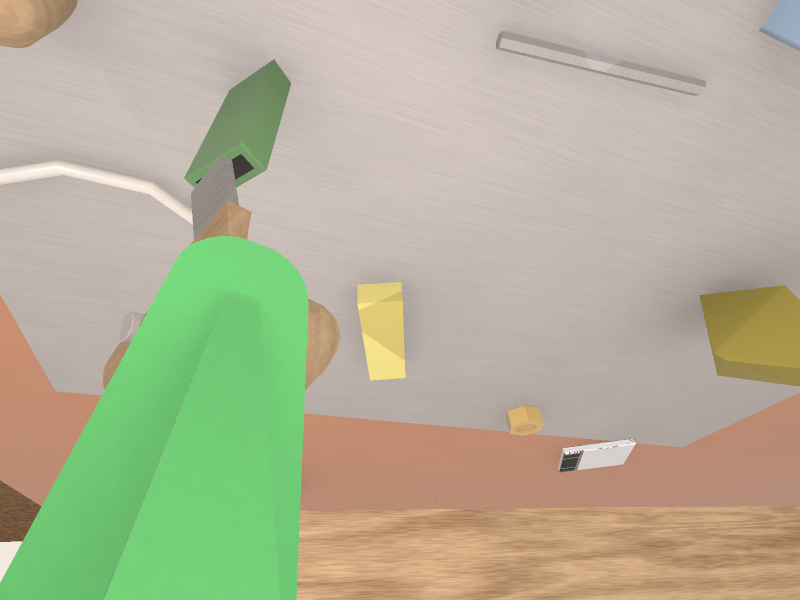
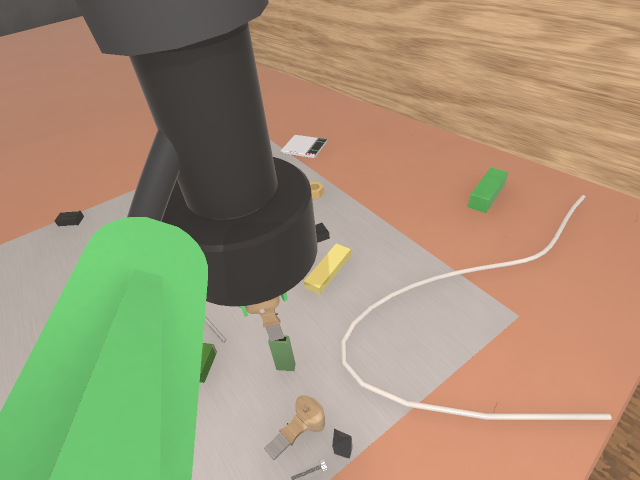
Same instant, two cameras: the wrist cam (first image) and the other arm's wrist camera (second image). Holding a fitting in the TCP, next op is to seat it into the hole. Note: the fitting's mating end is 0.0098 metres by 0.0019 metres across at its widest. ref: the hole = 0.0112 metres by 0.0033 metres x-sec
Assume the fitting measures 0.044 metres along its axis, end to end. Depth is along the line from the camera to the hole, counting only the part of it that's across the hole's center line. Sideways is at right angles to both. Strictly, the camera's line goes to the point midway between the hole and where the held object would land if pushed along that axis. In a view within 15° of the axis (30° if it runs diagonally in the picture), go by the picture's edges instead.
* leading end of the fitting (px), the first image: (210, 176)
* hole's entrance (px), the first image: (224, 175)
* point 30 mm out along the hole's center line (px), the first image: (175, 298)
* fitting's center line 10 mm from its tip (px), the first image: (215, 214)
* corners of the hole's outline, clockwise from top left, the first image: (195, 182), (241, 153), (254, 168), (209, 195)
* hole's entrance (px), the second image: (278, 338)
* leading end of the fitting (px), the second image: (277, 338)
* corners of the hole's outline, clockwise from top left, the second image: (271, 336), (286, 337), (285, 341), (270, 340)
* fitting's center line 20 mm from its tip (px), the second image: (269, 317)
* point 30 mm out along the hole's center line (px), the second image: (271, 313)
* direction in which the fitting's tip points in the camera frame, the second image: [0.22, 0.86, 0.47]
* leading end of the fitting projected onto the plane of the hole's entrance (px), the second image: (277, 341)
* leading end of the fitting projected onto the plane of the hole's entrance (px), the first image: (215, 165)

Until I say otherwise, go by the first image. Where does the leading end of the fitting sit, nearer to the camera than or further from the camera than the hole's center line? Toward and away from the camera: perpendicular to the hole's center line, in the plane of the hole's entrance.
nearer

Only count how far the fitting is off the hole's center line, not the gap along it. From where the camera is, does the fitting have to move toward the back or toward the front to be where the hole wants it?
back

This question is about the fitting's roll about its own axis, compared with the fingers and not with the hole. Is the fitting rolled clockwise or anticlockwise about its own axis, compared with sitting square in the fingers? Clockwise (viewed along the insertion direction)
clockwise

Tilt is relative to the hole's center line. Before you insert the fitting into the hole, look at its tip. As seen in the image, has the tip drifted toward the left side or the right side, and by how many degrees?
The left side, 16 degrees

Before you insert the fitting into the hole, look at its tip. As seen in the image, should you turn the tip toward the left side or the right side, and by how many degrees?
The right side, 16 degrees

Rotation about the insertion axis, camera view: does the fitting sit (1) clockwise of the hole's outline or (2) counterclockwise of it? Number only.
2

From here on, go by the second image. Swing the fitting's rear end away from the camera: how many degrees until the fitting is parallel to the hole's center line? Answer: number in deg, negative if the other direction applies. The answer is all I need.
-16

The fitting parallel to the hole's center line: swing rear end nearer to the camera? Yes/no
yes

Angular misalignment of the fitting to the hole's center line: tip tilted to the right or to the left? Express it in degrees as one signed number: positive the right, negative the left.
4
